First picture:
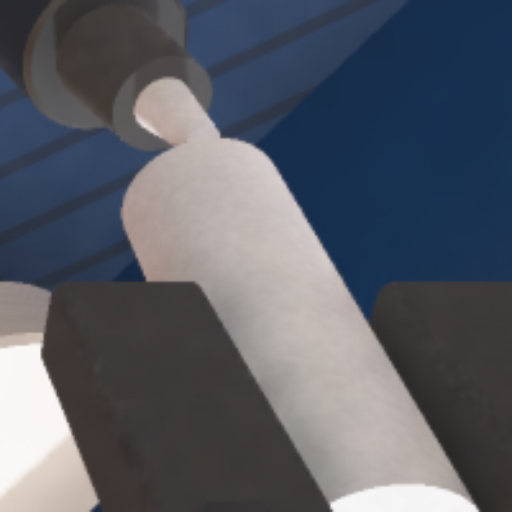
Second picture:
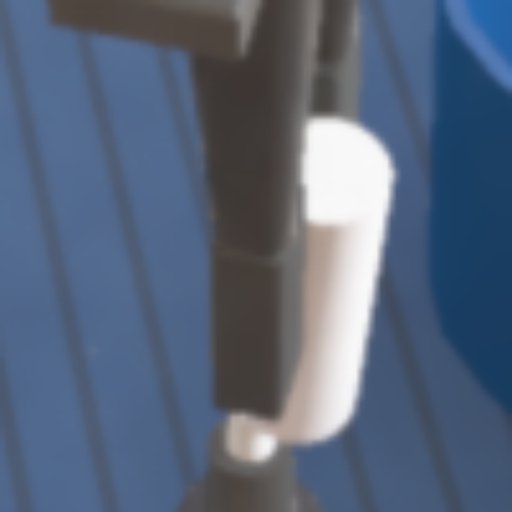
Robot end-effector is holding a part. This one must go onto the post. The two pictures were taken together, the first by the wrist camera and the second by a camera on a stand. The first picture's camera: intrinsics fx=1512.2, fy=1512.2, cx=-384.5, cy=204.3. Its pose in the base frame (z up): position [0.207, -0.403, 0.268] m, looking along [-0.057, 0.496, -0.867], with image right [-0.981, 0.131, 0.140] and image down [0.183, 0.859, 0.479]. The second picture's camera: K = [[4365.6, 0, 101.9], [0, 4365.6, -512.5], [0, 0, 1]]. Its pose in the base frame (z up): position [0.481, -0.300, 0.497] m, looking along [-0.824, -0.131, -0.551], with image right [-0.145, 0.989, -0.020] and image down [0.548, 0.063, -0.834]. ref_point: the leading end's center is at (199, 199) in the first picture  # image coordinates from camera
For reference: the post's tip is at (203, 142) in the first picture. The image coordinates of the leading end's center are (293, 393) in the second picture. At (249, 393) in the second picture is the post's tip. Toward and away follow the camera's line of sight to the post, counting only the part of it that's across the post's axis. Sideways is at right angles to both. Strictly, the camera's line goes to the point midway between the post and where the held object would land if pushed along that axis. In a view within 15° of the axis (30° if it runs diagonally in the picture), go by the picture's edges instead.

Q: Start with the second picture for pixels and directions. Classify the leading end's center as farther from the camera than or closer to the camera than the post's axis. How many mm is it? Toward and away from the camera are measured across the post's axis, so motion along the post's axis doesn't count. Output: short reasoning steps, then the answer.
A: The second picture: leading end at (293, 393), post at (249, 393)
The first picture: leading end at (199, 199), post at (203, 142)
Let g be the gap along the axis, d the offset away from the second picture's camera, and s the offset to the right in the second picture
s ≈ 4.6 mm
In the second picture it looks 0.0 mm out along the axis: 0.7 g + 0.71 d = 0.0
In the first picture it looks 3.6 mm across the axis (down is positive): -0.82 d + 0.57 s = 3.6
Solving: g = 1.2 mm, d = -1.2 mm
Final answer: 1.2 mm closer

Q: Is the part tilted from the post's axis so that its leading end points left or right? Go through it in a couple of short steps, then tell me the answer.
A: Leading end at (293, 393)
30 mm back along its center line: (319, 221)
If it were straight, that would be at (294, 179)
The difference has a component of 24.3 px right
At about 9.94 px/mm, that's 24.3 / 9.94 = 2.4 mm
Its back end leans asin(2.4 / 30) = 5° that way, so its leading end points left
Final answer: Left

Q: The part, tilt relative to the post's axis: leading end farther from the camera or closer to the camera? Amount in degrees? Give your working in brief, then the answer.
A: If it were straight, the part would be seen about 45° from end-on
It's seen about 35° from end-on
Its back end leans 45 - 35 = 10° closer to the camera, so its leading end points farther from the camera
Final answer: 10 degrees farther

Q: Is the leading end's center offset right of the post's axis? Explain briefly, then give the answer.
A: Leading end at (293, 393), post at (249, 393)
Gap along the axis ≈ 1.3 mm
Pushed straight on, it lands at (293, 402)
Its miss has a component of 43.3 px right
Scale that way ≈ 9.5 px/mm
Offset = 43.3 / 9.5 = 4.6 mm
Final answer: Yes
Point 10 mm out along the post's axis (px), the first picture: (264, 199)
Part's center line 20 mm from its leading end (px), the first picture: (280, 360)
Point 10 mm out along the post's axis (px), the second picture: (249, 324)
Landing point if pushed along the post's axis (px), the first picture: (191, 192)

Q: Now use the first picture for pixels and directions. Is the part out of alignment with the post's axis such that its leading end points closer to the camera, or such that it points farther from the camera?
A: Farther

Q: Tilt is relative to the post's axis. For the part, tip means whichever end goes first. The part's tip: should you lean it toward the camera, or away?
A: toward
